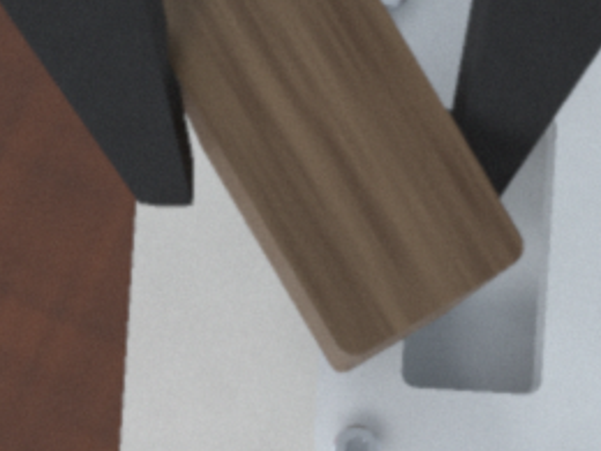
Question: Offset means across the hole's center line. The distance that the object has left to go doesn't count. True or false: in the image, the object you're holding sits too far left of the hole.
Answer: True
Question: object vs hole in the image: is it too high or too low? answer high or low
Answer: high
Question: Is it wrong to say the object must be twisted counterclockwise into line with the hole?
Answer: Yes
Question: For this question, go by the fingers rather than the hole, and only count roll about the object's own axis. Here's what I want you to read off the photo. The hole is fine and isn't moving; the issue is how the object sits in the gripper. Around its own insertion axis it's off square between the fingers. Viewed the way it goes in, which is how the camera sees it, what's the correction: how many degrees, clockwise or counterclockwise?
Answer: 30 degrees clockwise
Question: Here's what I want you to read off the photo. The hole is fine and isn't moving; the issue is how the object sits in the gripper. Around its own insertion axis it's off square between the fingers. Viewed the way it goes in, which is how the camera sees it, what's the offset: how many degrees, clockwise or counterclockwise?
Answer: 30 degrees counterclockwise
